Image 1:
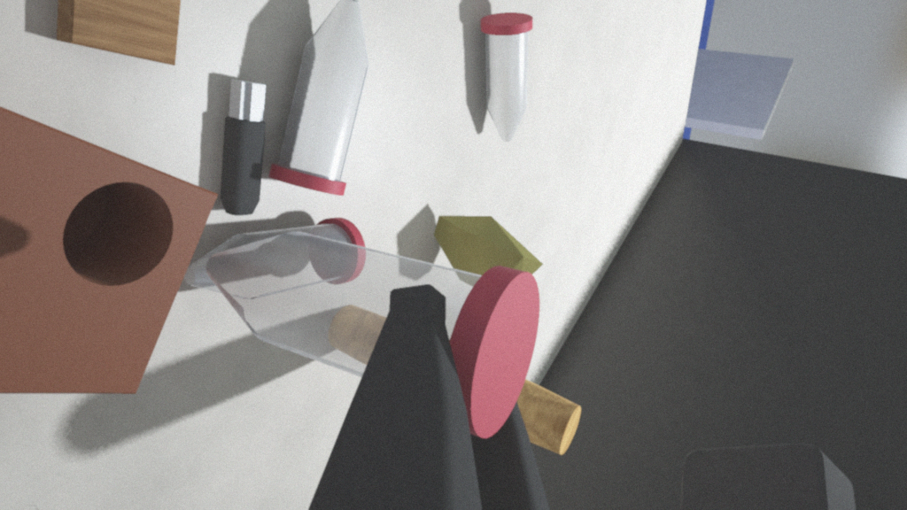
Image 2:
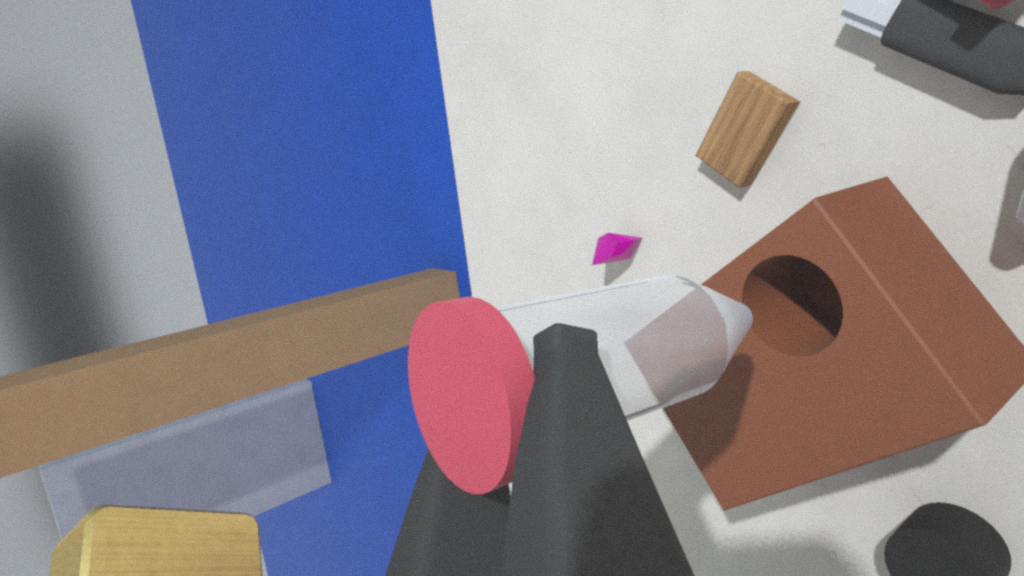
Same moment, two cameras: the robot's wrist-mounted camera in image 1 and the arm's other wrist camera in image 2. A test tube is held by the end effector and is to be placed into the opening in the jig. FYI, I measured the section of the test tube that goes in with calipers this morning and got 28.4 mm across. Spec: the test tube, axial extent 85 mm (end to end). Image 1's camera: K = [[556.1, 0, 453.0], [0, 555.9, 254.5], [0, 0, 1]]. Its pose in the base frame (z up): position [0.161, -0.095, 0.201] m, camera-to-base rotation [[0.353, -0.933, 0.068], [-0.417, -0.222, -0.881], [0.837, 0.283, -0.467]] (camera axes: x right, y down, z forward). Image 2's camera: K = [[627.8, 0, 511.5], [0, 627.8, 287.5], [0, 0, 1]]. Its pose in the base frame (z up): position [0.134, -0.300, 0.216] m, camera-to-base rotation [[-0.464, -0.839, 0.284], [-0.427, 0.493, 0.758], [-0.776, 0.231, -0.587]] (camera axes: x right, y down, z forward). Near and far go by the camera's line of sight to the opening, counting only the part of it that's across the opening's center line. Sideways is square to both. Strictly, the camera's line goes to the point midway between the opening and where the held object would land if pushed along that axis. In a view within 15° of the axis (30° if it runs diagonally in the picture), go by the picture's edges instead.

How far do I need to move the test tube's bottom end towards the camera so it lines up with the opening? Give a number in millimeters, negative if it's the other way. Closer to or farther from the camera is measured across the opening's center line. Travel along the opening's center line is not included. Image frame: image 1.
6.6
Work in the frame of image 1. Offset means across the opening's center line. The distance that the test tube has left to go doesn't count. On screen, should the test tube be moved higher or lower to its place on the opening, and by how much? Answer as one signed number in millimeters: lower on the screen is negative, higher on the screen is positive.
-3.2 mm
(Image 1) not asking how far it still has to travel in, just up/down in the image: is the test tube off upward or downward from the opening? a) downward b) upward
b
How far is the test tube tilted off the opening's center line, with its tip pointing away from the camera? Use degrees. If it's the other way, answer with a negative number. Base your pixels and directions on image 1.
-0.7
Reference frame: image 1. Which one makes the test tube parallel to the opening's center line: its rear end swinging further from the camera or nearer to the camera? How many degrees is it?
0.7° nearer
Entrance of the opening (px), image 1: (122,234)
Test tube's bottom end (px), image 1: (217,265)
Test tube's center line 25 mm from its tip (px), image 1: (287,287)
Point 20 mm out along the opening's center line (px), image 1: (164,254)
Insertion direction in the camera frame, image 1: [-0.84, -0.28, 0.47]
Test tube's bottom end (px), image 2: (740,317)
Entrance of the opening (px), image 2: (789,306)
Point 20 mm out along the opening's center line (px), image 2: (751,324)
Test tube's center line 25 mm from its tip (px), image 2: (676,335)
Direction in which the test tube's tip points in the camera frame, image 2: [0.80, -0.14, 0.58]
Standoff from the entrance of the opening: 32.0 mm
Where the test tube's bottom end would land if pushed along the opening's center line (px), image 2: (803,288)
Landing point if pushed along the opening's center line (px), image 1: (147,234)
